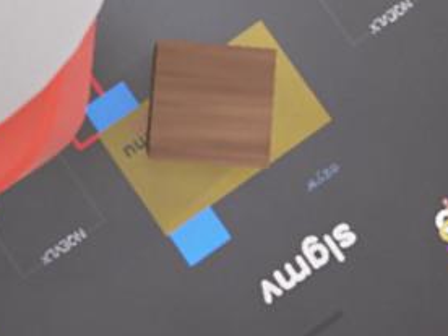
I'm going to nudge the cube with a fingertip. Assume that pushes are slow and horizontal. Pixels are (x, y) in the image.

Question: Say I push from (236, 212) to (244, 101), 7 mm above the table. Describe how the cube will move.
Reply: It slides, and turns counterclockwise by about 50° (seen from above).
